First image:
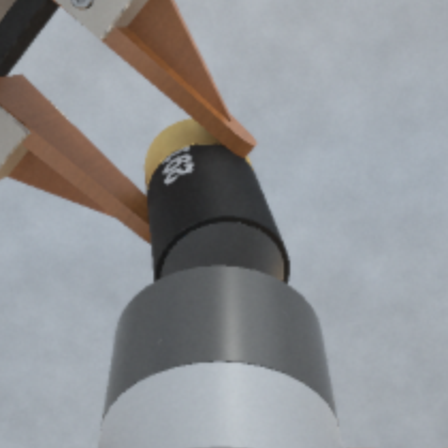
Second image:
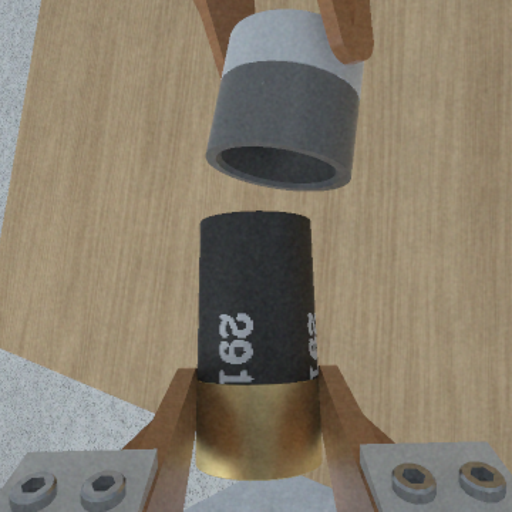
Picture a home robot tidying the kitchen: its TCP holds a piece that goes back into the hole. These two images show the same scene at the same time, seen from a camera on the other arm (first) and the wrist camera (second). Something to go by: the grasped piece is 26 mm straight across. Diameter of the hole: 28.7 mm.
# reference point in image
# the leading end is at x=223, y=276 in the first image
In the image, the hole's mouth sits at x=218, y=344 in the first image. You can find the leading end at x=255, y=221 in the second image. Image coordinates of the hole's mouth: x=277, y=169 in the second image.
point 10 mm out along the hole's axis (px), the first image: x=217, y=304
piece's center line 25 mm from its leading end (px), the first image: x=207, y=213
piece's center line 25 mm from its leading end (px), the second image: x=257, y=333
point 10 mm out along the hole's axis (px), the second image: x=271, y=208
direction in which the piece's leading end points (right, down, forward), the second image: [-0.02, -0.95, 0.30]
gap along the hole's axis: 14.0 mm
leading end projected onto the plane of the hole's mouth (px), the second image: x=264, y=166
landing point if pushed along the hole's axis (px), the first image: x=224, y=331
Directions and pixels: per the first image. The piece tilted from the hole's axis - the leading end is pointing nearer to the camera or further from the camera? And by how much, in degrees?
nearer, 7.6°
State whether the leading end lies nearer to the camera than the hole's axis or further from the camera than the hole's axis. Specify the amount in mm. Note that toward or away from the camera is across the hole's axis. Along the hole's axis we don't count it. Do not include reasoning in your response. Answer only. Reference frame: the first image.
nearer, 3.3 mm
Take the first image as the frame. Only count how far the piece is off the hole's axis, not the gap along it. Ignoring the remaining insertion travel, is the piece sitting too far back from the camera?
No.
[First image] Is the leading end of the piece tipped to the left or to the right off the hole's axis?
right
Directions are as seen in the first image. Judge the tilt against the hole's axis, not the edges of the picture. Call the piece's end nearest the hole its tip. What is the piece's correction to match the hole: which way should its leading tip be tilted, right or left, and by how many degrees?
Left, 7.1 degrees
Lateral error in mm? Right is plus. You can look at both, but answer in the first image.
1.1 mm
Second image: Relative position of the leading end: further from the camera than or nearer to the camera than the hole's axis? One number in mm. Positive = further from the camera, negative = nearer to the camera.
-1.4
